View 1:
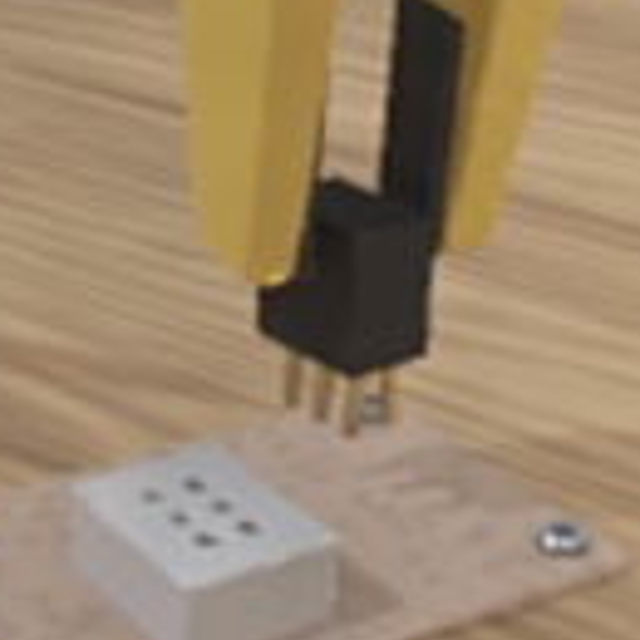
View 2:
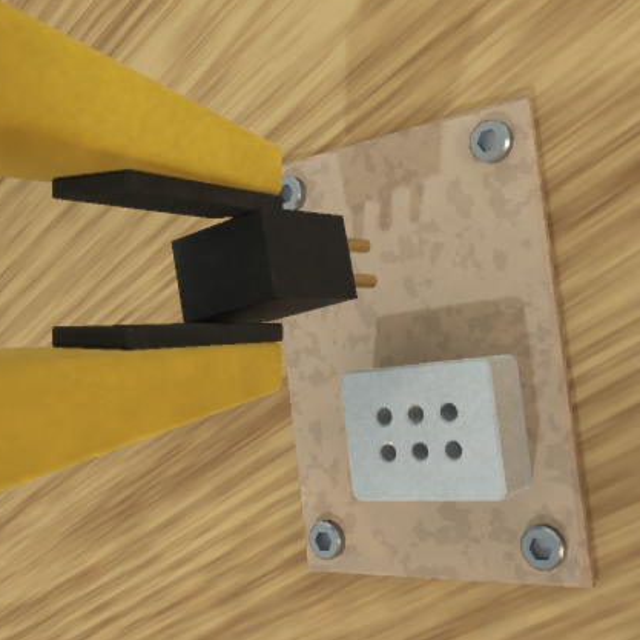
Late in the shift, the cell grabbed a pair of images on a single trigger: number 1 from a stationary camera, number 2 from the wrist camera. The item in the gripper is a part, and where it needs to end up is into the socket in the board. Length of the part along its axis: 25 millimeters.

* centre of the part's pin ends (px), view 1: (338, 413)
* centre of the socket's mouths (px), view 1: (202, 510)
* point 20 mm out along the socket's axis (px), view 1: (208, 336)
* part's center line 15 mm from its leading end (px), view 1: (343, 288)
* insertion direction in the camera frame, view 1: [-0.04, 0.92, 0.40]
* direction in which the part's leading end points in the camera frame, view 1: [-0.02, 0.93, 0.36]
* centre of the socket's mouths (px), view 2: (416, 432)
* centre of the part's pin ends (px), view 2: (339, 272)
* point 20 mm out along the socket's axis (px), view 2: (335, 453)
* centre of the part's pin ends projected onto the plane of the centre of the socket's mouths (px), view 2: (344, 272)
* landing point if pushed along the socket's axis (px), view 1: (338, 424)

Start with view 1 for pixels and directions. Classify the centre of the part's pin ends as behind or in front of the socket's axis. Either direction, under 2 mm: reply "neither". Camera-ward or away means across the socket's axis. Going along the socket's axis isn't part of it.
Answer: behind

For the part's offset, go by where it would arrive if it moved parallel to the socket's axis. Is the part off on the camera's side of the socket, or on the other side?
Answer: the other side

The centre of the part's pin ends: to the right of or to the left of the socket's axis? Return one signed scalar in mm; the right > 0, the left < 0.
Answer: 14.1

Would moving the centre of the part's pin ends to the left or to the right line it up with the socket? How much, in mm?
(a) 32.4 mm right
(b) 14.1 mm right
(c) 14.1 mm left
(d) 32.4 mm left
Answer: c

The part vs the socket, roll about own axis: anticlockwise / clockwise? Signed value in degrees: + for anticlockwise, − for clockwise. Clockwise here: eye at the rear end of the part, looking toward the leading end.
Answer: 4

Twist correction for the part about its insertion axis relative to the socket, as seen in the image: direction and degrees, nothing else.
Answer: clockwise 4°

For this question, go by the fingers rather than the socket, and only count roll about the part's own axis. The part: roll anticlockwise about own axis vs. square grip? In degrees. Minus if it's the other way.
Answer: 12

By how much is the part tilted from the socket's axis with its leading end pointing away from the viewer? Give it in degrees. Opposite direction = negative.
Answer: -2

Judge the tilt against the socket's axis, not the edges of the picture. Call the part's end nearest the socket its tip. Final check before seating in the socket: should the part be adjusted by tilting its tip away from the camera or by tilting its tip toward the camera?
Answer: It should be adjusted by tilting its tip 2° away from the camera.

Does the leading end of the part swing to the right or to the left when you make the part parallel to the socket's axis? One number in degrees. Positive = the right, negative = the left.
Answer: -1

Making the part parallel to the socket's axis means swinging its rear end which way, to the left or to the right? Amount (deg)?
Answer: 1° right

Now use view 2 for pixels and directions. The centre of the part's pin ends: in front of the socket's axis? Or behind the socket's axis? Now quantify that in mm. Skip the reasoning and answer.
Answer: 9.2 mm behind

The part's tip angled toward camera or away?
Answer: toward
